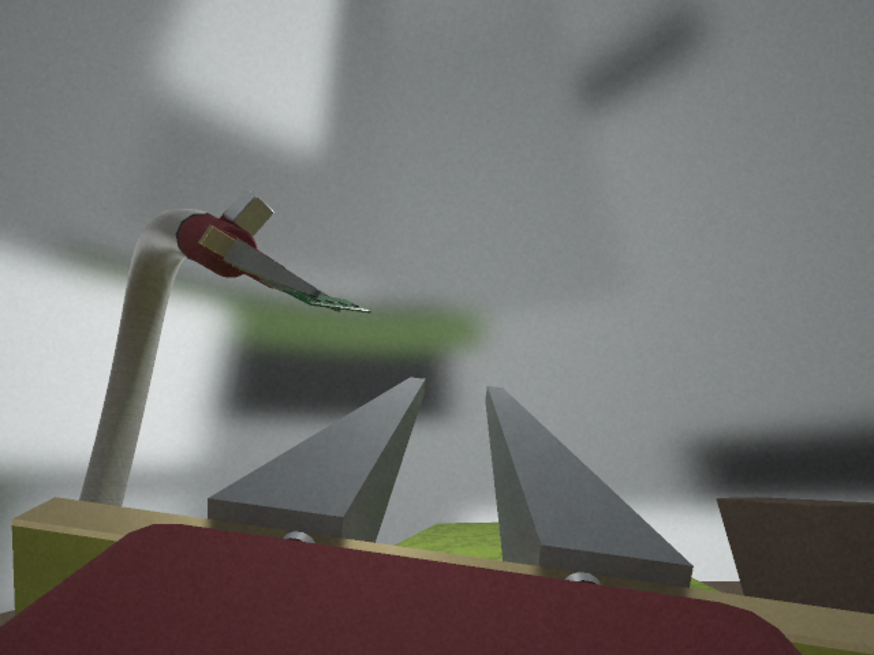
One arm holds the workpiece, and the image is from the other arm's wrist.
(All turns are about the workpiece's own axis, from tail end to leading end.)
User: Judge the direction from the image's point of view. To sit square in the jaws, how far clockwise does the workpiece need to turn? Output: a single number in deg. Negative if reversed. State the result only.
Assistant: +18
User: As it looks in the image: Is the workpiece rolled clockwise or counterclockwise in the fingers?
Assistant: counterclockwise
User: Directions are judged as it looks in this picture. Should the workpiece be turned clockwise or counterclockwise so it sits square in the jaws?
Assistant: clockwise
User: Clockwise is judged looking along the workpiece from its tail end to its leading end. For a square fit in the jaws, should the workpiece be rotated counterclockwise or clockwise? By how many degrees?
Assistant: counterclockwise, 18°
